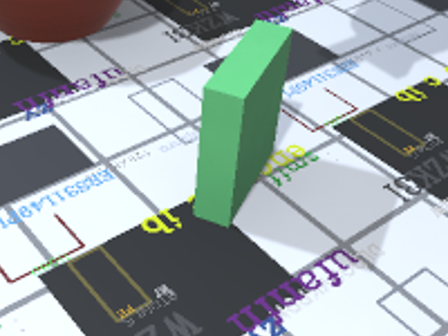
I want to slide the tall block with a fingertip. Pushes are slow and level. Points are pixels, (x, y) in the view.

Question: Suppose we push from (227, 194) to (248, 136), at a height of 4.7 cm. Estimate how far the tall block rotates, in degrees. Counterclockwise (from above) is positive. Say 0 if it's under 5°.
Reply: 0
